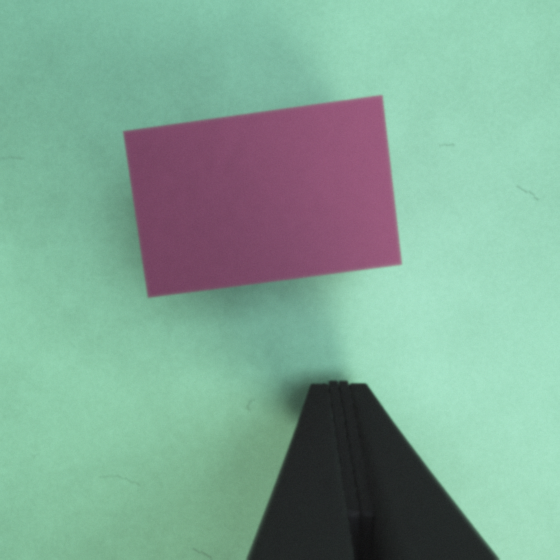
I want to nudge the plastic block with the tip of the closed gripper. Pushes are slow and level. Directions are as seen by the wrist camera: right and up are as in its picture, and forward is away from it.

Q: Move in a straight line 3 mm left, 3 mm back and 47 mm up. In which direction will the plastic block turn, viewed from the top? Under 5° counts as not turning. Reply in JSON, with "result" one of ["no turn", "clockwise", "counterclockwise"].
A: {"result": "counterclockwise"}
